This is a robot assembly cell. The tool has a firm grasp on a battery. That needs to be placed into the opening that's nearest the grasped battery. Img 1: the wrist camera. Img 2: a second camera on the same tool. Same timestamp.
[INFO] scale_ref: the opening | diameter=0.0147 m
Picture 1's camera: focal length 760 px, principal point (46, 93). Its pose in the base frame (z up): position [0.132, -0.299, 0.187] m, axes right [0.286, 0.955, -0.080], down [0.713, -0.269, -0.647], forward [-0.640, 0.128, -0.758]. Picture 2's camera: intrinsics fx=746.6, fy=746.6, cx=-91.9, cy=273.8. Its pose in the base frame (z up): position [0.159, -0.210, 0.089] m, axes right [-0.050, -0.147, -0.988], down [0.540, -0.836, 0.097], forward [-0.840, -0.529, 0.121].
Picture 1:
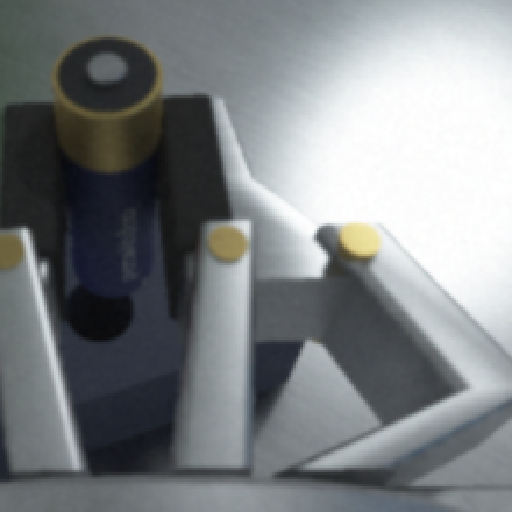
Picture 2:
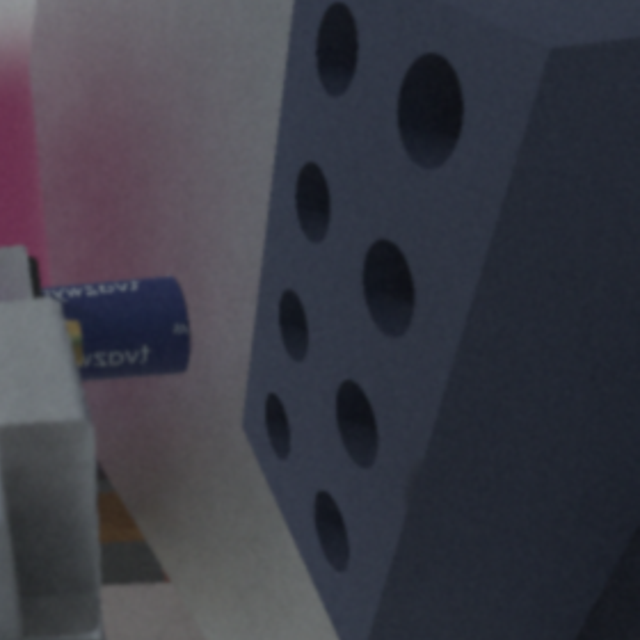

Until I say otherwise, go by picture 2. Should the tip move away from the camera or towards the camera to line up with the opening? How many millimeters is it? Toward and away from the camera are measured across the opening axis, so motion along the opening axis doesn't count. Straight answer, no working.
5.5 mm away

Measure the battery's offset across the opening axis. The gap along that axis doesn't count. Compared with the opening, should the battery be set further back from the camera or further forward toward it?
Further back
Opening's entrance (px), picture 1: (99, 309)
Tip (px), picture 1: (112, 260)
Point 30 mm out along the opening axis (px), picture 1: (94, 238)
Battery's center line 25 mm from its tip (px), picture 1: (110, 182)
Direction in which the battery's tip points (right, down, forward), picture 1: [0.08, 0.65, 0.76]
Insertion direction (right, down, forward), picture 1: [0.08, 0.65, 0.76]
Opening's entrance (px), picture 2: (387, 288)
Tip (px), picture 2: (178, 324)
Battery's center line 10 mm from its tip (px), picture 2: (108, 330)
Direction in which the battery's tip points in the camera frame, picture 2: [0.99, -0.10, -0.12]
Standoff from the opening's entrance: 31.4 mm
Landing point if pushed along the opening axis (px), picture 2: (409, 304)
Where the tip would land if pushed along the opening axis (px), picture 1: (114, 332)
